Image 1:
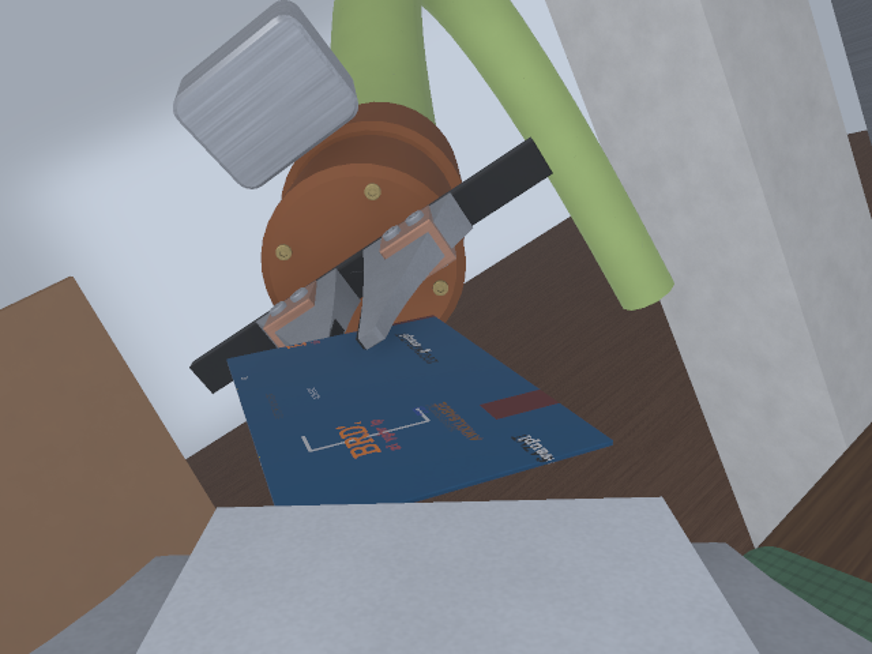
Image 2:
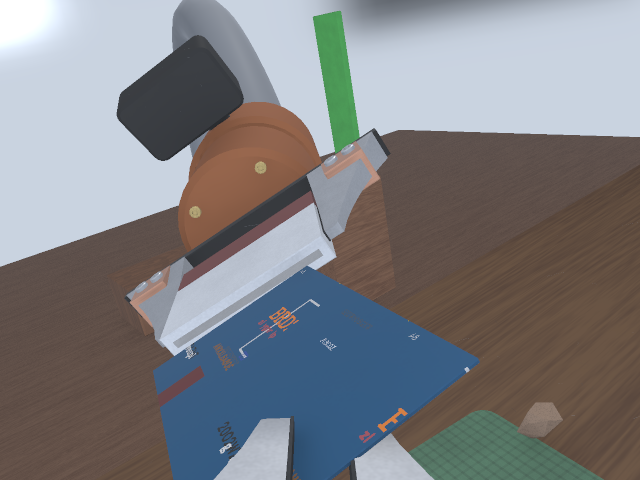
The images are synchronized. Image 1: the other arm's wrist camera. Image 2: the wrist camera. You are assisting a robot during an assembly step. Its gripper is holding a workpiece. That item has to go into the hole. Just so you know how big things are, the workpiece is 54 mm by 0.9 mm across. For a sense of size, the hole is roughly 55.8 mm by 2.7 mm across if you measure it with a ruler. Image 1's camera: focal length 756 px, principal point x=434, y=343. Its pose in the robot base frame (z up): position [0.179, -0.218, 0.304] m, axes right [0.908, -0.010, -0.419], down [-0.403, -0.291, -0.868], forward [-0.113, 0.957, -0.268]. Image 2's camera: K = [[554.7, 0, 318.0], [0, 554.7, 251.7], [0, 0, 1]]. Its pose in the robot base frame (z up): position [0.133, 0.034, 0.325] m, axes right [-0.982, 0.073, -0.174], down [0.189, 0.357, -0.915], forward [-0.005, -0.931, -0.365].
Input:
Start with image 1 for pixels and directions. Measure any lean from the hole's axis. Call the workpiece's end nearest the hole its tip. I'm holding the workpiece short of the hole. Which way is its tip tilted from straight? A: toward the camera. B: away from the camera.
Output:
B
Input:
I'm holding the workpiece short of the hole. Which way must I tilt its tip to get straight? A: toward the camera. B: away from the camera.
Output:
A
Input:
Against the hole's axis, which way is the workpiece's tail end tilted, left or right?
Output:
left
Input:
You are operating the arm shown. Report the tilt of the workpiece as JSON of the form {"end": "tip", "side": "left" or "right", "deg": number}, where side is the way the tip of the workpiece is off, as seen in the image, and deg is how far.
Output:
{"end": "tip", "side": "right", "deg": 20}
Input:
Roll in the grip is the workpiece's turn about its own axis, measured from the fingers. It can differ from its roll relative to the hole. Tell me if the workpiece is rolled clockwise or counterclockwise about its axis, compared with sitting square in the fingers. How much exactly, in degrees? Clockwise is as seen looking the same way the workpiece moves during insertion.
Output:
counterclockwise, 29 degrees
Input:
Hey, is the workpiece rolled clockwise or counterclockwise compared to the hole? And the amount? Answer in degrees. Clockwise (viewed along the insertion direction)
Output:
clockwise, 5 degrees
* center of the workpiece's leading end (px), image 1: x=460, y=487
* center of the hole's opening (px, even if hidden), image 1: x=440, y=528
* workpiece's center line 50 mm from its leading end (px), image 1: x=372, y=382
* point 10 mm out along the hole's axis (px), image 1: x=439, y=494
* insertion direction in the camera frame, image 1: [0.00, 0.28, -0.96]
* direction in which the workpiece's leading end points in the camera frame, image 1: [0.34, 0.27, -0.90]
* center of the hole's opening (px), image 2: x=246, y=299
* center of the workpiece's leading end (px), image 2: x=233, y=317
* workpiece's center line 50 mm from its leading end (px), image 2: x=280, y=379
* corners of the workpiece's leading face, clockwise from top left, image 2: x=157, y=367, x=303, y=267, x=304, y=270, x=158, y=370
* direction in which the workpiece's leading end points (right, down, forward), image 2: [-0.34, -0.15, 0.93]
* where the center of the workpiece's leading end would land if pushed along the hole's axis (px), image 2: x=235, y=302
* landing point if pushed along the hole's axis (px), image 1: x=463, y=519
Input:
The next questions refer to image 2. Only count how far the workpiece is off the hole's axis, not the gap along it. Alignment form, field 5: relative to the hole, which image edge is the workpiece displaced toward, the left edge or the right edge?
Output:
Left edge
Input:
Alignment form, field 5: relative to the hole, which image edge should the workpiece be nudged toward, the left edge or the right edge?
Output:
Right edge
